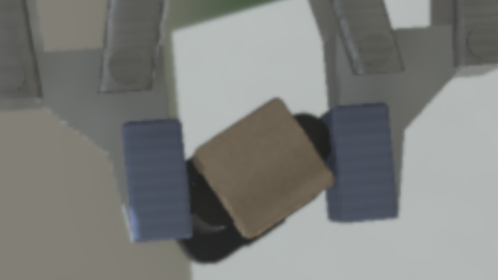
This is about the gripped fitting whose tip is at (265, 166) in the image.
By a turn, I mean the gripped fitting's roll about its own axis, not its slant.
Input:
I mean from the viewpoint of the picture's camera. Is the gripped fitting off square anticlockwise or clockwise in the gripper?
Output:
Anticlockwise
